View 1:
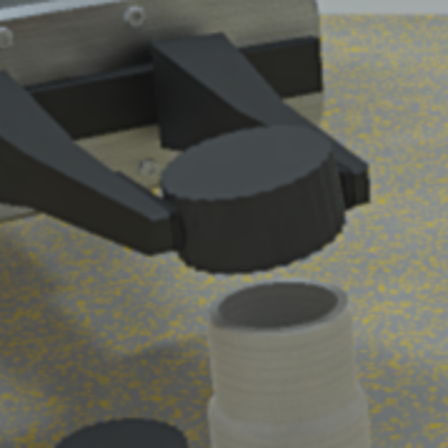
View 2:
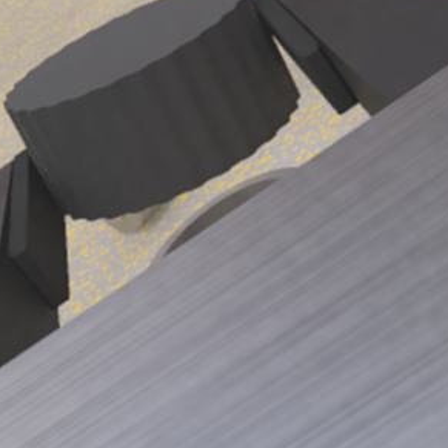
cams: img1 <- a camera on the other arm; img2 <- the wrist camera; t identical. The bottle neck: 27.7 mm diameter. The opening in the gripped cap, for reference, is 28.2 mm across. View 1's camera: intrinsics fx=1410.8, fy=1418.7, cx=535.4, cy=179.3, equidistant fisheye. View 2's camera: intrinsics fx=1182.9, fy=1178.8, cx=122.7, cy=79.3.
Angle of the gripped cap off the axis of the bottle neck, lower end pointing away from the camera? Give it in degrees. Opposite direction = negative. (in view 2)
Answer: -1
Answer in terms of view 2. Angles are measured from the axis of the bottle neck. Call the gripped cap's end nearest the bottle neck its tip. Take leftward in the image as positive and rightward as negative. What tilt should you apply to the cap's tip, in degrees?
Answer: -9°
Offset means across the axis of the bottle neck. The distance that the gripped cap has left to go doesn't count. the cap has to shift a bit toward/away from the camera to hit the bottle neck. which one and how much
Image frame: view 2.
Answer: away, 1 mm
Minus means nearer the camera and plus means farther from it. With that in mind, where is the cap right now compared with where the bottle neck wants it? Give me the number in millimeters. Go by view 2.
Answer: -1 mm
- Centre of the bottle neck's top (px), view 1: [277, 304]
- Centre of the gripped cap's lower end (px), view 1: [261, 233]
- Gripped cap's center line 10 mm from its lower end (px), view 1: [250, 184]
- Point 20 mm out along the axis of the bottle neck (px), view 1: [269, 202]
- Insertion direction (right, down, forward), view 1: [0.02, 0.95, 0.30]
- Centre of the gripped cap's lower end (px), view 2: [177, 147]
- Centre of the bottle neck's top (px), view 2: [229, 236]
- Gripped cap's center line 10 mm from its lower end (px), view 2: [141, 75]
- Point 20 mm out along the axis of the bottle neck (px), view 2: [137, 113]
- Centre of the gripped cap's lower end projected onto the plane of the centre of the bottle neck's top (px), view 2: [241, 233]
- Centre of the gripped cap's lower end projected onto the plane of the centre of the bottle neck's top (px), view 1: [267, 304]
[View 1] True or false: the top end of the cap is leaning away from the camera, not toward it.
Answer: False
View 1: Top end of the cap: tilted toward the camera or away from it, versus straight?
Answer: Toward
